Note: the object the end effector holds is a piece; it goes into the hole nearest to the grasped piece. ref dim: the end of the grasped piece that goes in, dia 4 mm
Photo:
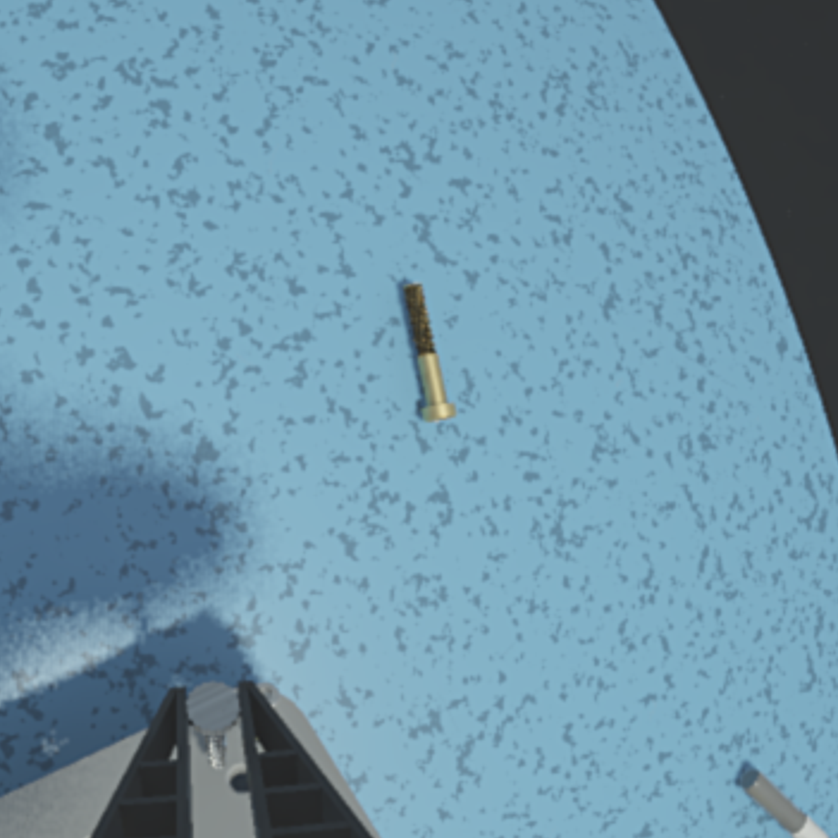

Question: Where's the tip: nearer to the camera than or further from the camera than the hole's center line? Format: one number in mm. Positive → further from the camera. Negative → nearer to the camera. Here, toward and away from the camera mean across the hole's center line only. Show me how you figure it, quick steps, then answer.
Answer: Tip at (217,759), hole at (241,778)
Gap along the axis ≈ 3.3 mm
Pushed straight in, it lands at (218,765)
Its miss has a component of 15.5 px further from the camera
Scale that way ≈ 4.56 px/mm
Offset = 15.5 / 4.56 = 3.4 mm
=> 3.4
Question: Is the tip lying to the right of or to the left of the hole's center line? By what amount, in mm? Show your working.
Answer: Tip at (217,759), hole at (241,778)
Gap along the axis ≈ 3.3 mm
Pushed straight in, it lands at (218,765)
Its miss has a component of 22.1 px to the left
Scale that way ≈ 4.92 px/mm
Offset = 22.1 / 4.92 = 4.5 mm
=> 4.5 mm left
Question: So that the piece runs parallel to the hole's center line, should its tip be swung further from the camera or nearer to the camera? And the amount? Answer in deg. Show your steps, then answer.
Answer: Tip at (217,759)
20 mm back along its center line: (214,721)
If it were straight, that would be at (211,719)
The difference has a component of 3.0 px nearer to the camera
At about 5.0 px/mm, that's 3.0 / 5.0 = 0.6 mm
Its tail end leans asin(0.6 / 20) = 2° that way, so its tip points further from the camera
=> 2° nearer
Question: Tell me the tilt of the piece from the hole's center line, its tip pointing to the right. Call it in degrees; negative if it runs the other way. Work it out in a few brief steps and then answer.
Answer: Tip at (217,759)
20 mm back along its center line: (214,721)
If it were straight, that would be at (211,719)
The difference has a component of 2.2 px to the right
At about 5.5 px/mm, that's 2.2 / 5.5 = 0.4 mm
Its tail end leans asin(0.4 / 20) = 1° that way, so its tip points to the left
=> -1
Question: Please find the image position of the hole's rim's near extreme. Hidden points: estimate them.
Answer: (243,790)
